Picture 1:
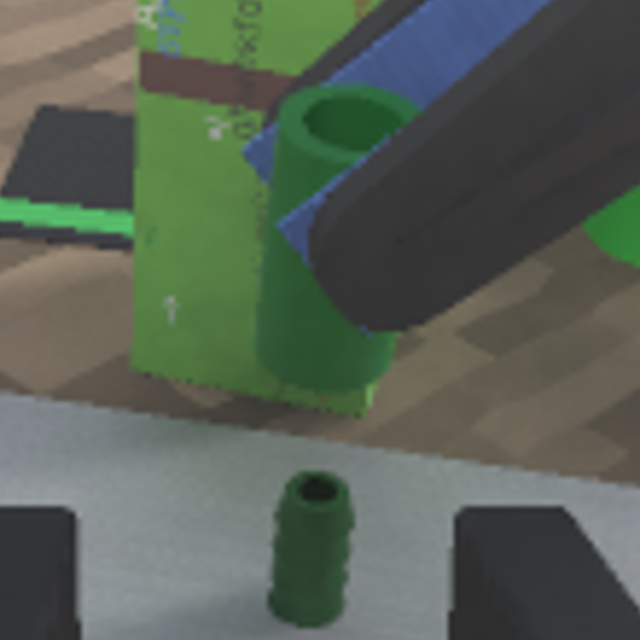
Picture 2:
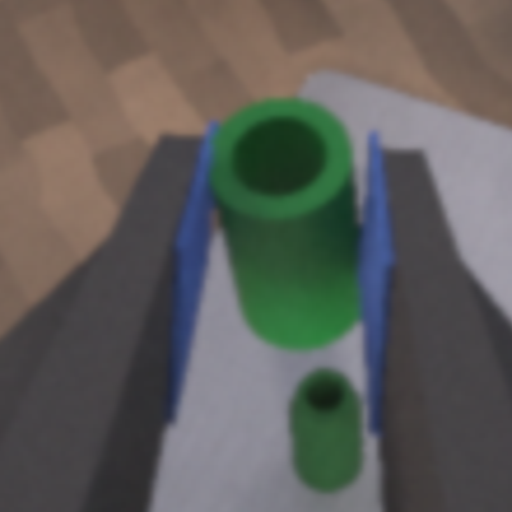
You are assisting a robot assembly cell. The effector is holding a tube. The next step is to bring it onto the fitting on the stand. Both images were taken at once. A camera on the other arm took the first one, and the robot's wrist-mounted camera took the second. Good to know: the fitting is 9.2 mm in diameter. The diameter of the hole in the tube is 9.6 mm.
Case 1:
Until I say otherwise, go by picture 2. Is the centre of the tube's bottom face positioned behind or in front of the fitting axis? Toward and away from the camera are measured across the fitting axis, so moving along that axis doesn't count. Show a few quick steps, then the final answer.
Picture 2: bottom at (303, 293), fitting at (324, 395)
Picture 1: bottom at (322, 350), fitting at (317, 490)
Let g be the gap along the axis, d the offset away from picture 2's camera, and s the offset to the right in picture 2
s ≈ -1.7 mm
In picture 2 it looks 10.9 mm out along the axis: 0.47 g + 0.88 d + 0.01 s = 10.9
In picture 1 it looks 14.2 mm out along the axis: 0.79 g - 0.23 d + 0.57 s = 14.2
Solving: g = 19.7 mm, d = 1.9 mm
Answer: behind

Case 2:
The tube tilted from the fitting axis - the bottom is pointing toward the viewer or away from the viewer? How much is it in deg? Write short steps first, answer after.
If it were straight, the tube would be seen about 31° from end-on
It's seen about 31° from end-on
Its rear end leans 31 - 31 = 0°
Answer: 0 degrees
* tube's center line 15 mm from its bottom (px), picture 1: (340, 225)
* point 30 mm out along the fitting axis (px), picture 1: (342, 253)
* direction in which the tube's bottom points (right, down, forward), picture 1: [-0.07, 0.70, 0.72]
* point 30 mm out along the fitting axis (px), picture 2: (318, 255)
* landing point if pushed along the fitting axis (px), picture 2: (309, 382)
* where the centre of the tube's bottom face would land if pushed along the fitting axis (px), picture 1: (307, 502)

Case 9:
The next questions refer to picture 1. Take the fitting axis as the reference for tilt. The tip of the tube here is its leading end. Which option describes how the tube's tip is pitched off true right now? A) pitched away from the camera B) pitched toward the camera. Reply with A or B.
A

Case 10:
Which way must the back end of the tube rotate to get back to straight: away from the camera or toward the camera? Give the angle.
Away from the camera, 3°
